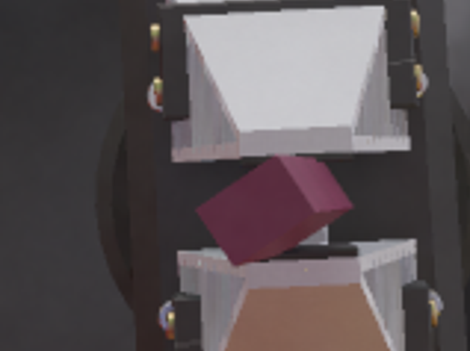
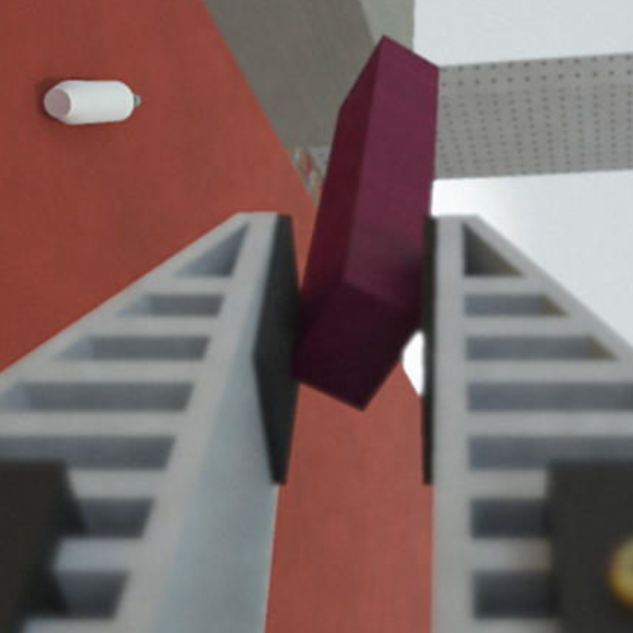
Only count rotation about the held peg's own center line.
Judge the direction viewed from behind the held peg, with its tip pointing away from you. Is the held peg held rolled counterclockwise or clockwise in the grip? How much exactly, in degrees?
30.9° clockwise
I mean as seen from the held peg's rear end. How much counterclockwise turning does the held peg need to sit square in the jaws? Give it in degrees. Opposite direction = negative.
30.9
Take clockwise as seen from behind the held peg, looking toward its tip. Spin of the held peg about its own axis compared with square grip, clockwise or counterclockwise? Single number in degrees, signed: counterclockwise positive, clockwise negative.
-30.9
